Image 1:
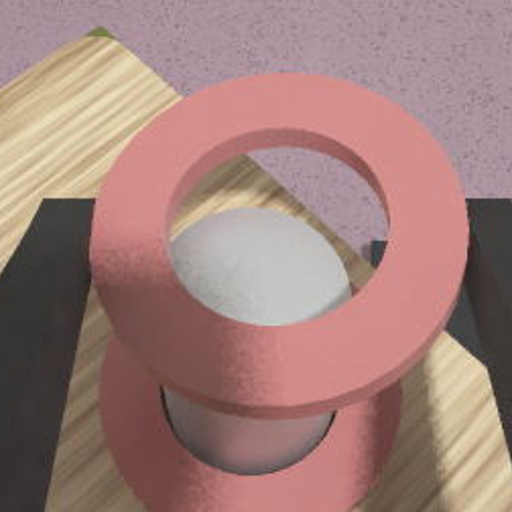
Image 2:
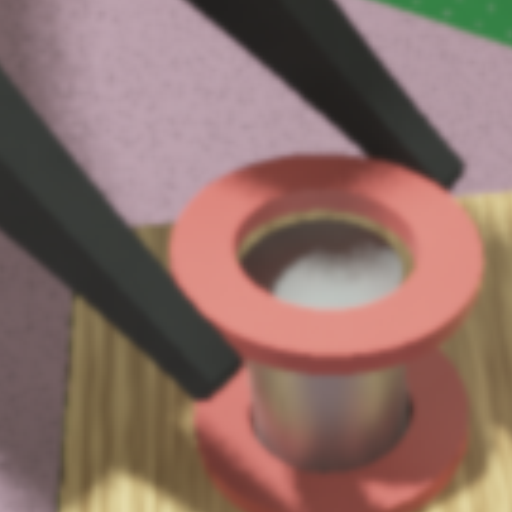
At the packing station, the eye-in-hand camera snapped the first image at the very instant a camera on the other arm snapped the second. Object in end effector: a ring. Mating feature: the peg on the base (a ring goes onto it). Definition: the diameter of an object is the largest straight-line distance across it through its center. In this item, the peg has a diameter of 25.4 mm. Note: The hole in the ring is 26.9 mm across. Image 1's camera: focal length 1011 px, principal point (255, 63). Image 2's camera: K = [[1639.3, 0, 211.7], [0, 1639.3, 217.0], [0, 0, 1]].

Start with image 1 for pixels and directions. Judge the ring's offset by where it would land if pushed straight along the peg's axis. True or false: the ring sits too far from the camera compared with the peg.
True
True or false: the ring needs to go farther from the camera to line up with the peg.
False
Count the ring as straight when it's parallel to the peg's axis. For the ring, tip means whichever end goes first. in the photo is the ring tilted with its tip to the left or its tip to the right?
right
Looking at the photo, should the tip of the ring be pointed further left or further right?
It should be pointed further left.
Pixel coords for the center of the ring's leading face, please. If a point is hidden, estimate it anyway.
(278, 237)
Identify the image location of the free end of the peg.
(249, 297)
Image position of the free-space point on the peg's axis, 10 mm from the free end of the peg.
(249, 262)
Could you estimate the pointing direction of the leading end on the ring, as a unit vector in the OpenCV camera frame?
[0.09, 0.63, 0.77]
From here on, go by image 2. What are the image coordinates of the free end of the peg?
(318, 274)
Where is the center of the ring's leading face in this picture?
(324, 268)
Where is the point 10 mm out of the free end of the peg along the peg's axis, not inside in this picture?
(313, 225)
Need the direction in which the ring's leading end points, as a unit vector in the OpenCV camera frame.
[0.01, 0.77, 0.63]
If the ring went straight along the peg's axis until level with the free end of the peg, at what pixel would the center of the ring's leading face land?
(327, 300)
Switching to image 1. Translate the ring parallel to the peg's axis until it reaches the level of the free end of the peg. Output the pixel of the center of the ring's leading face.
(277, 261)
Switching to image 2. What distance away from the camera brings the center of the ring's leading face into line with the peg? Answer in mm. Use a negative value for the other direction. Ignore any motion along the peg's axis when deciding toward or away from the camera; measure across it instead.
6.0
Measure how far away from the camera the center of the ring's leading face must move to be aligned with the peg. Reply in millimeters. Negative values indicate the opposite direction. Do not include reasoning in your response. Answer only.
6.0
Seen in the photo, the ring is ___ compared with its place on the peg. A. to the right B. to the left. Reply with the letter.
A
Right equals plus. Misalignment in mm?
1.1 mm
